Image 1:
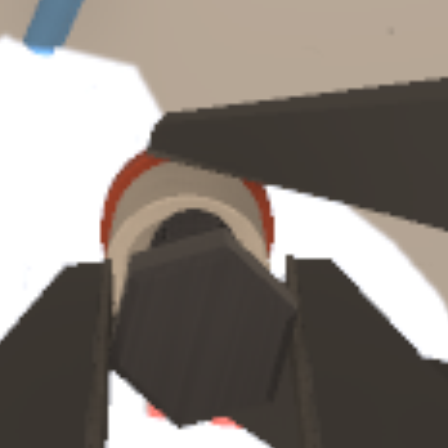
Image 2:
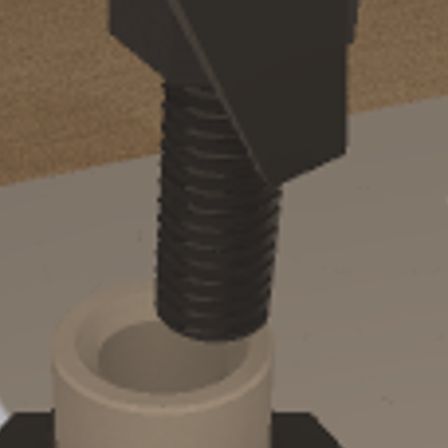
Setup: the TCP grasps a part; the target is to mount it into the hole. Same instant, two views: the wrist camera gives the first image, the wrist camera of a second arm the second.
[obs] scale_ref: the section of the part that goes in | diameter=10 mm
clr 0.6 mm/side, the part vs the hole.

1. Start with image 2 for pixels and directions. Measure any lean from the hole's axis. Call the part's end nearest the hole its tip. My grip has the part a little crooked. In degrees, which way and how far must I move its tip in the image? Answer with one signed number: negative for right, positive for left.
-2°
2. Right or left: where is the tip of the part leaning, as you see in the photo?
left
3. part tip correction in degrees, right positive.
2
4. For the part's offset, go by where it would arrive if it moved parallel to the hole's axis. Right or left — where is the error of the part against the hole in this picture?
Right
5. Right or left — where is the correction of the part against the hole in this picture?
Left
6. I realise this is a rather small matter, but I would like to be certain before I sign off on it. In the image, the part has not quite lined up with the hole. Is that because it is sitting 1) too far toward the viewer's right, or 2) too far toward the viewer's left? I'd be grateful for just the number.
1
